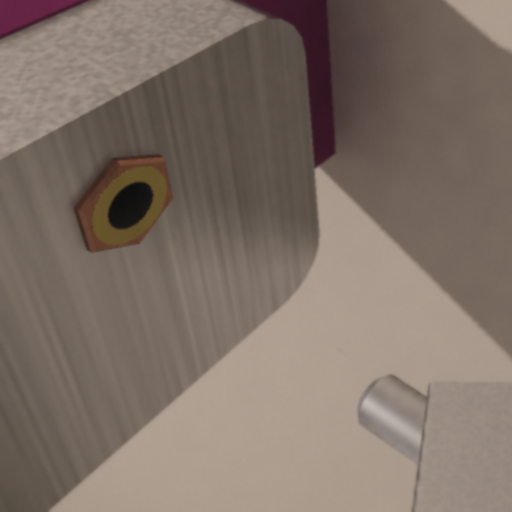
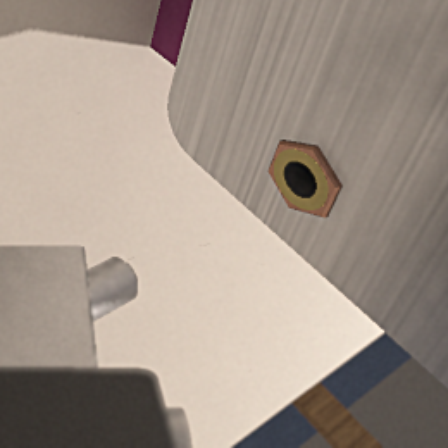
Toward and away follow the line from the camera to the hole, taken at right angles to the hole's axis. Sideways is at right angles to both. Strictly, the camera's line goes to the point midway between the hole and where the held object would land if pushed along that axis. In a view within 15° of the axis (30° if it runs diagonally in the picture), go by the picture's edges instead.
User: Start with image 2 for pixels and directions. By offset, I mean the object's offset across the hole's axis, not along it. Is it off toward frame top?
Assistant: No
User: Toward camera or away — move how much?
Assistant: 3 mm away from the camera.
